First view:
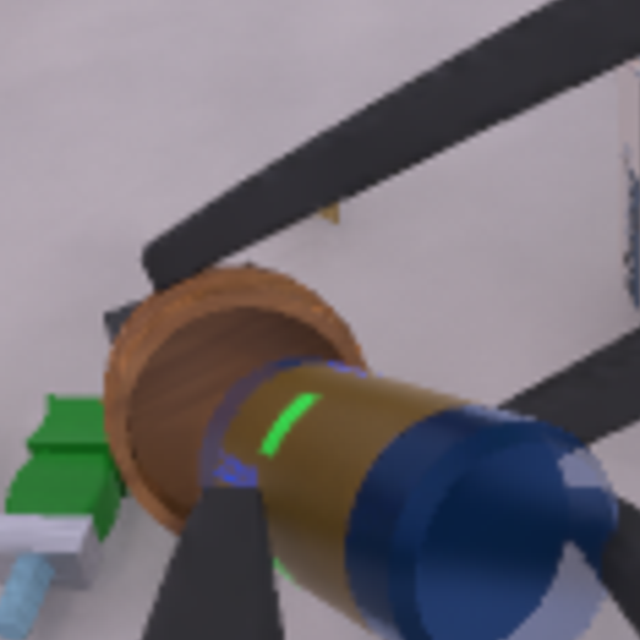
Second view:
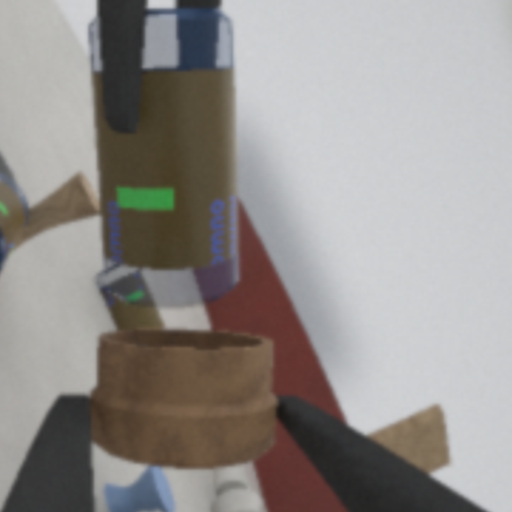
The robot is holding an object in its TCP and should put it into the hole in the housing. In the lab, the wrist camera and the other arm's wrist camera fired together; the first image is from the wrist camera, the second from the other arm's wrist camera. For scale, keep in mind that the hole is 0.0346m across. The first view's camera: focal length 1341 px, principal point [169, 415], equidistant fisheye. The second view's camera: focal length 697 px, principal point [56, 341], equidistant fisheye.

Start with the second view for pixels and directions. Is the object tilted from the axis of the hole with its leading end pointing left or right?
right

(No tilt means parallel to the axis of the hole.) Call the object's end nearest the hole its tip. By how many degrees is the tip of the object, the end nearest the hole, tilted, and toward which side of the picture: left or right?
2° to the right

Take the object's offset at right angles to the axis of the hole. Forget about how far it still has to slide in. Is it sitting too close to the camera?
Yes

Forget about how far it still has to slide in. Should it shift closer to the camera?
No

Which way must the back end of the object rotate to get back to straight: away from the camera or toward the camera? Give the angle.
Away from the camera, 17°

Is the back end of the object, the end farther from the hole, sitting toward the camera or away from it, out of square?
Toward the camera

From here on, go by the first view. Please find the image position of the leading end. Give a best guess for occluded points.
[290, 457]

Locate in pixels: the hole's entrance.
[245, 424]

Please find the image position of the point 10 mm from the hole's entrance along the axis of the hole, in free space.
[252, 441]

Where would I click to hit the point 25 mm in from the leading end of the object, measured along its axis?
[373, 495]

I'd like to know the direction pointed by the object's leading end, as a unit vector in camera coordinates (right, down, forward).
[-0.32, -0.16, 0.93]

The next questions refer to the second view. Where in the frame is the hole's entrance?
[185, 338]

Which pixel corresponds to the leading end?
[170, 287]

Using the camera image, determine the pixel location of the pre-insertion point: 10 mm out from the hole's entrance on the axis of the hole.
[187, 293]

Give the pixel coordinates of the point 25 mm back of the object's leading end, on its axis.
[167, 172]

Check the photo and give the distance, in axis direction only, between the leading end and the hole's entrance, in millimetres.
11.2

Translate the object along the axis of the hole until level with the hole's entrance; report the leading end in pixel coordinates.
[169, 340]

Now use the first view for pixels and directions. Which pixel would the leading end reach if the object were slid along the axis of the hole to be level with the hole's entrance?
[281, 438]
